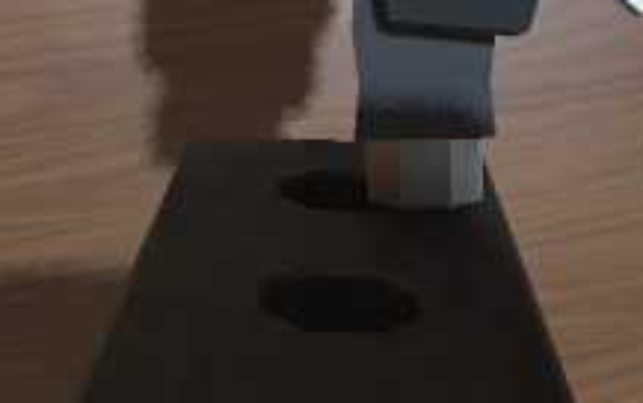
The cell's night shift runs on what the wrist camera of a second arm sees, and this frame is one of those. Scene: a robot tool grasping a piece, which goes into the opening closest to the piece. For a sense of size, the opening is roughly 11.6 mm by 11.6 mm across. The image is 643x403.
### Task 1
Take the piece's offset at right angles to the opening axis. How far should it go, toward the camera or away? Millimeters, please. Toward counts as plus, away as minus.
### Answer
-5.2 mm
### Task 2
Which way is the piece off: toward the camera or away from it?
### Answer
Toward the camera, 5.2 mm.
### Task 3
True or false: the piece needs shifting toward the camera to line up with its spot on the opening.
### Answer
False
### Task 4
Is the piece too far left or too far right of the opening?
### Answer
right
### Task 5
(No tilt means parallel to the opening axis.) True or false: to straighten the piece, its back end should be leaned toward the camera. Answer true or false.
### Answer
true
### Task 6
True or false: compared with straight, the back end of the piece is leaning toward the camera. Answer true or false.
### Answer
false
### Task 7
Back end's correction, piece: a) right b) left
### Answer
a
